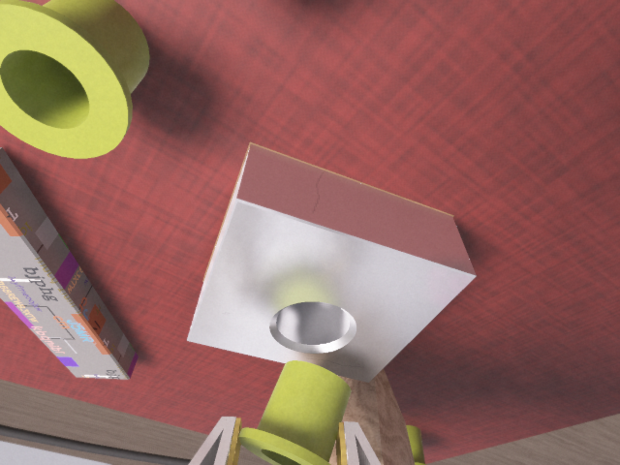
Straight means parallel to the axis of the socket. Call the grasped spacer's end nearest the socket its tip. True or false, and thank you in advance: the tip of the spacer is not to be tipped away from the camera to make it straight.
False
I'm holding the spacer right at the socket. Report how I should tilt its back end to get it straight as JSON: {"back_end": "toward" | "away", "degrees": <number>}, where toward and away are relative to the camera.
{"back_end": "toward", "degrees": 9}
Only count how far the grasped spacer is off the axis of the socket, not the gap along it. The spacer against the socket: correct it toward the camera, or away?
toward the camera
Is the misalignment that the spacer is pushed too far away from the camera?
Yes
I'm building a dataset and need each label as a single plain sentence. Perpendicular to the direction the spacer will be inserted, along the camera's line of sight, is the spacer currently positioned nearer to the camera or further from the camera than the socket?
It is positioned further from the camera.
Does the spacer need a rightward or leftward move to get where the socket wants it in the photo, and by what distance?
Leftward, 1.2 mm
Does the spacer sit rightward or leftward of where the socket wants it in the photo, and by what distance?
Rightward, 1.2 mm
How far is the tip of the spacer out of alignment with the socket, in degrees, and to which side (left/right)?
20 degrees, right
